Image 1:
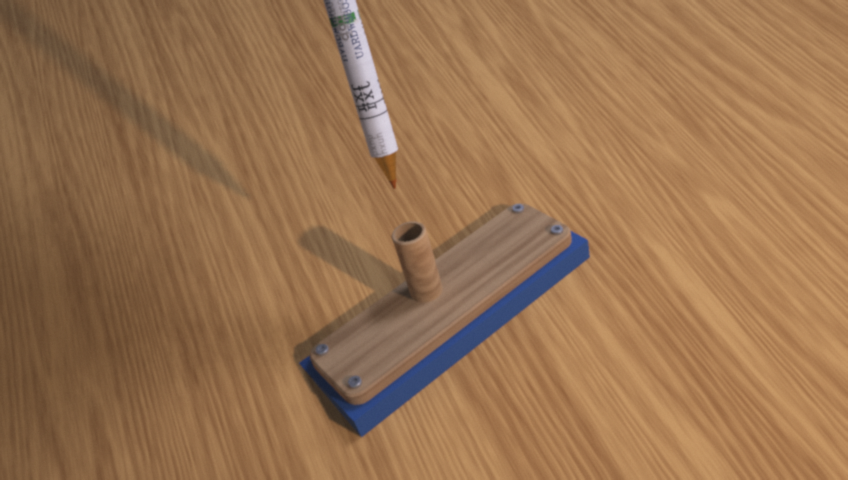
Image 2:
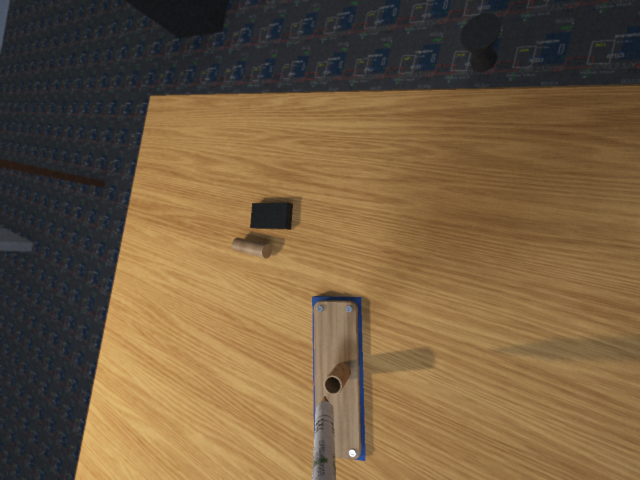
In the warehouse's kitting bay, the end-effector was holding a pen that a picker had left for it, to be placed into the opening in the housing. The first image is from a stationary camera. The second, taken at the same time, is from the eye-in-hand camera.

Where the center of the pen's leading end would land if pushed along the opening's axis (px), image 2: [332, 385]
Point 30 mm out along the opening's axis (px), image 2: [320, 403]
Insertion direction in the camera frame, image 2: [0.27, 0.09, 0.96]
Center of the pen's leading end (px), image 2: [324, 396]
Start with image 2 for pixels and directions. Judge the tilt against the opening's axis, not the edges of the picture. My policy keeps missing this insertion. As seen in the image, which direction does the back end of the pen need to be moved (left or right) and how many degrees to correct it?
Left, 14.3 degrees
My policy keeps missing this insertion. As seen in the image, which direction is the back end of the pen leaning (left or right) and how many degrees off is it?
Right, 14.3 degrees
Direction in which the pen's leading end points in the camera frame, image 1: [0.26, 0.88, 0.39]
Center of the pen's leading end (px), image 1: [394, 188]
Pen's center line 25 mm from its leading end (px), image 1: [374, 120]
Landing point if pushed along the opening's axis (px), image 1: [408, 232]
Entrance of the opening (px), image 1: [408, 232]
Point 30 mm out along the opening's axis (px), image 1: [388, 165]
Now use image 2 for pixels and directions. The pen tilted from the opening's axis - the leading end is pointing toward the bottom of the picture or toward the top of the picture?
Up
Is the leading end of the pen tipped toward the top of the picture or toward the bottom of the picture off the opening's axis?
Up
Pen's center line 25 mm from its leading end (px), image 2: [324, 421]
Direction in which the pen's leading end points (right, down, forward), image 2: [0.02, -0.04, 1.00]
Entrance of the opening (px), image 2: [332, 385]
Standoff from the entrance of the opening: 20.3 mm
